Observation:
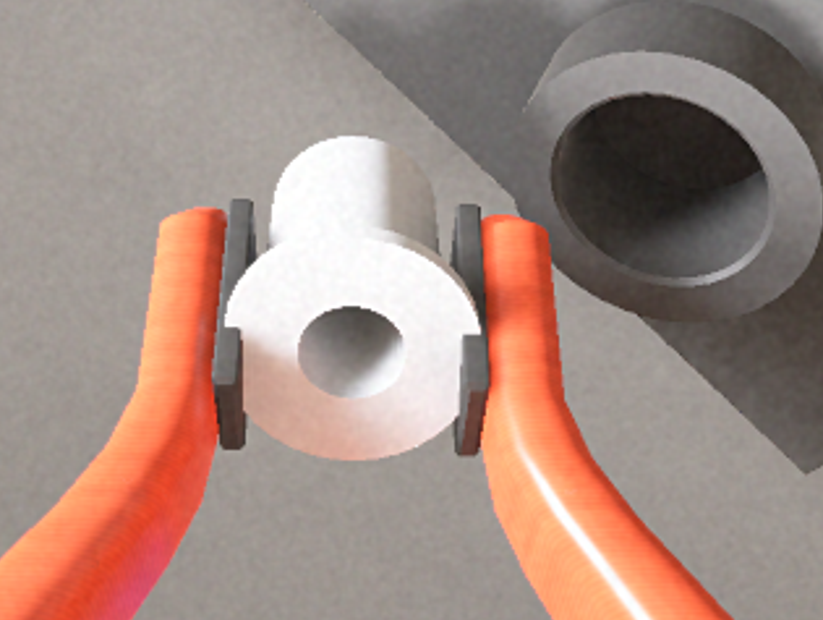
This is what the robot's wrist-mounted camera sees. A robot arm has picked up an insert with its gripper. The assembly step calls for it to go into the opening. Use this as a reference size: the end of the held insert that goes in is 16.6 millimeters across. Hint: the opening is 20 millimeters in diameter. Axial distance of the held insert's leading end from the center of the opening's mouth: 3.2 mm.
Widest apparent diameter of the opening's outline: 219 px
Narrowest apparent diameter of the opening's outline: 175 px
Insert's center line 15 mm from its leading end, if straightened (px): [294, 297]

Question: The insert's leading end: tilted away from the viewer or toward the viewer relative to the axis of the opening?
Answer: Away

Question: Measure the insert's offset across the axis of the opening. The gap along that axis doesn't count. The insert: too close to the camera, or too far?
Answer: Too far
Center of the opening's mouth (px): [659, 191]

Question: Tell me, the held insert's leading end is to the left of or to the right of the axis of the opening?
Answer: Left
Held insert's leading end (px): [354, 209]

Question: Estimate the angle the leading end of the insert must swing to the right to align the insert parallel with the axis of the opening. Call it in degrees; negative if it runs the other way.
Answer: 18

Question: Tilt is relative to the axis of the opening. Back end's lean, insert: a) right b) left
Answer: a
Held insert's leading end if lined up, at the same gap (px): [653, 210]
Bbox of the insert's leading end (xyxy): [273, 136, 435, 279]
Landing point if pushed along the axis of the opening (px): [365, 192]
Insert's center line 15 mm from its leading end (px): [352, 294]
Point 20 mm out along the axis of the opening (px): [616, 322]
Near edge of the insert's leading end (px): [381, 140]
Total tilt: 21 deg
